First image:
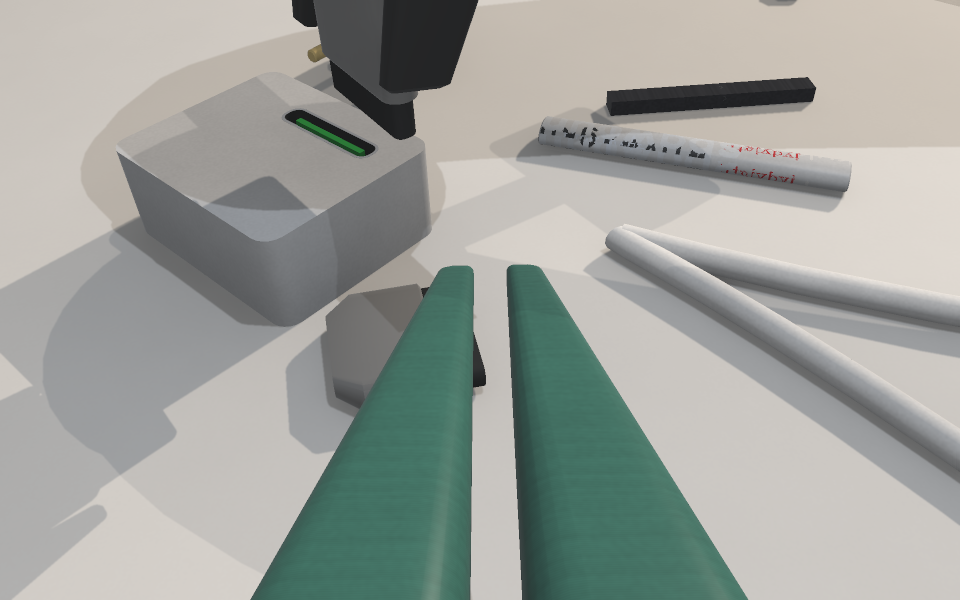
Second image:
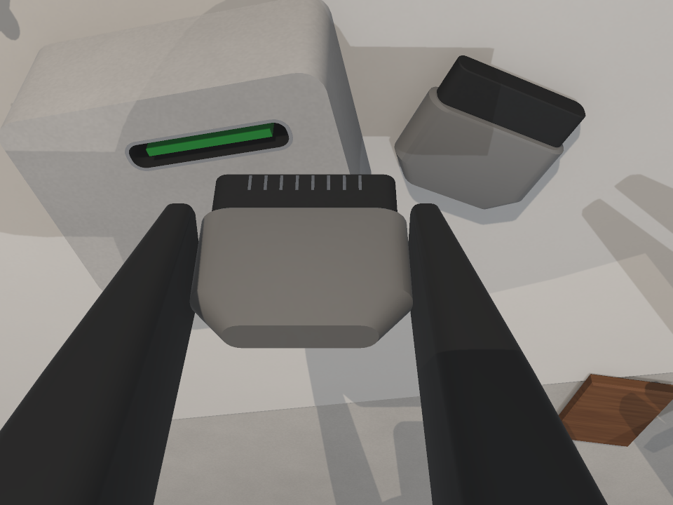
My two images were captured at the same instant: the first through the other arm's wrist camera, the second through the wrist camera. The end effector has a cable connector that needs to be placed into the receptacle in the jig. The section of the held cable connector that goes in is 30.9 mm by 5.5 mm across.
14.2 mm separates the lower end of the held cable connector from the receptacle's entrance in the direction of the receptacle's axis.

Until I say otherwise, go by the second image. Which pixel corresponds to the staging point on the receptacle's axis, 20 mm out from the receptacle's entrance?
[192, 221]
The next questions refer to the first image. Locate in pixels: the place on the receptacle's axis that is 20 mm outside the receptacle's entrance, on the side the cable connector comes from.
[316, 59]
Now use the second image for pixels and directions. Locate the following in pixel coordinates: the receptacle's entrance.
[207, 145]
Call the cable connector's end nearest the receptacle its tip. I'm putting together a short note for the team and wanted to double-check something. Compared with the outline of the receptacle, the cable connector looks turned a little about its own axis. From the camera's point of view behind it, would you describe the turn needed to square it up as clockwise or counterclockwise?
Counterclockwise
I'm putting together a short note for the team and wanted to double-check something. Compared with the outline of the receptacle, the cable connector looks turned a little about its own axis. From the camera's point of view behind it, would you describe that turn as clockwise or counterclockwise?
Clockwise
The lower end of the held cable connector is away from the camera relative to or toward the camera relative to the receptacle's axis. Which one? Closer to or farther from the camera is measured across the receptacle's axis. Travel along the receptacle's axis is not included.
Toward
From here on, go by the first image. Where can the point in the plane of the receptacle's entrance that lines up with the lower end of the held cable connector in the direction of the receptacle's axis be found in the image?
[380, 160]
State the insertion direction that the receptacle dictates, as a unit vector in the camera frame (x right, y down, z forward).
[0.03, 0.74, 0.67]
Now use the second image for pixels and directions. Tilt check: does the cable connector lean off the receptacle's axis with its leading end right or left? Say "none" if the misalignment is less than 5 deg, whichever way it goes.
none
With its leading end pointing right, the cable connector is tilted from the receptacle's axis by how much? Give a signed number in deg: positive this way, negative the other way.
-1.7
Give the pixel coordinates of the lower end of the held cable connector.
[305, 185]
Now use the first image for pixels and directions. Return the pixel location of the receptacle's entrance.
[328, 132]
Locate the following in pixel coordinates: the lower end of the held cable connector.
[373, 108]
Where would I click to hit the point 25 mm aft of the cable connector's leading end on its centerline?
[359, 6]
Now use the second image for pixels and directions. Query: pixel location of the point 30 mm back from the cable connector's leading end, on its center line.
[300, 327]
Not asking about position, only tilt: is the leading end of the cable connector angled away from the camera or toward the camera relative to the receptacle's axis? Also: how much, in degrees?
Toward, 1.0 deg
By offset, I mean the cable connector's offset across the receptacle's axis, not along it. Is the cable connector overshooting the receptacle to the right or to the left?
right
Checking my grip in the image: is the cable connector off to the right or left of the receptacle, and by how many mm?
Right, 18.3 mm
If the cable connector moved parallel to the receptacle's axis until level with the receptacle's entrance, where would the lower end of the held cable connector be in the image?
[309, 132]
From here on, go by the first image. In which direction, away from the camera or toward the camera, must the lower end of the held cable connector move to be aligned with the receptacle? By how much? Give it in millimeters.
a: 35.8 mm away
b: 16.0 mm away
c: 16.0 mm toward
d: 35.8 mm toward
b
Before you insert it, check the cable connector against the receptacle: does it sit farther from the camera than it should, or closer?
Closer
